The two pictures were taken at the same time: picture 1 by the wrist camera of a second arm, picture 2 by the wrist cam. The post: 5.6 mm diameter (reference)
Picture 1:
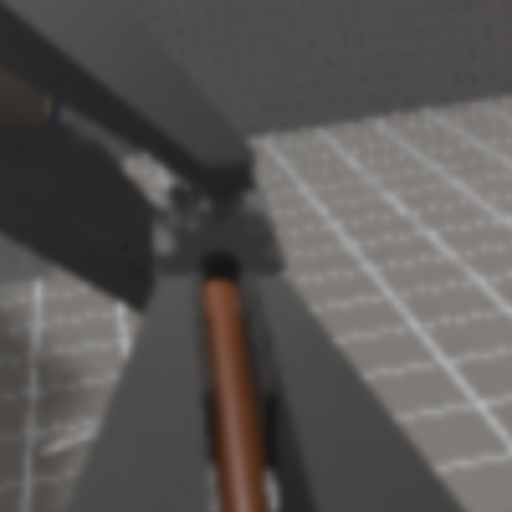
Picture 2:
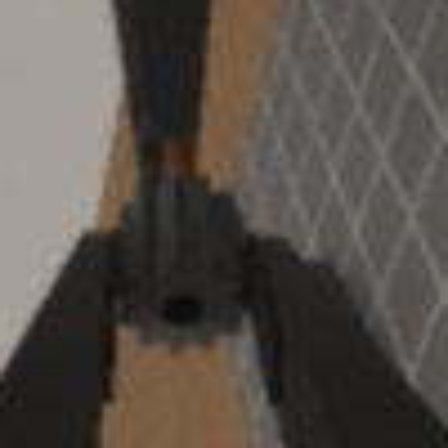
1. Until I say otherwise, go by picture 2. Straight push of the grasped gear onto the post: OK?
Yes. It's lined up and straight, so guide it straight on.
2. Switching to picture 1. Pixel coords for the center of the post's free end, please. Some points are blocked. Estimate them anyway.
(218, 297)
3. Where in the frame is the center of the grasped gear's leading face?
(219, 271)
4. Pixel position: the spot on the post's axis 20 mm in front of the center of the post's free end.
(212, 246)
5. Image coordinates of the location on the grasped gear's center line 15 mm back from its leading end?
(214, 235)
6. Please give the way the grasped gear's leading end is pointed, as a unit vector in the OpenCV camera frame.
[0.00, 0.26, -0.97]
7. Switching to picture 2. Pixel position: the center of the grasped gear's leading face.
(180, 218)
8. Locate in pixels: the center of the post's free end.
(182, 181)
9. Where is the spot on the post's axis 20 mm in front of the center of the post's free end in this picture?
(185, 267)
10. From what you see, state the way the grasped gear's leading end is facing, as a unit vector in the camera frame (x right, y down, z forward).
[0.02, -0.59, 0.81]
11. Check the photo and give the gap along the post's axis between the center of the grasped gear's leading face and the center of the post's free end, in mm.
8.6 mm
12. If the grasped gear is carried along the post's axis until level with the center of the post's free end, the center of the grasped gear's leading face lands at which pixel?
(179, 183)
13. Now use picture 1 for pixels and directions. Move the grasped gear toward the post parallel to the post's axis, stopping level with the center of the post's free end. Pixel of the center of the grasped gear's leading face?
(222, 294)
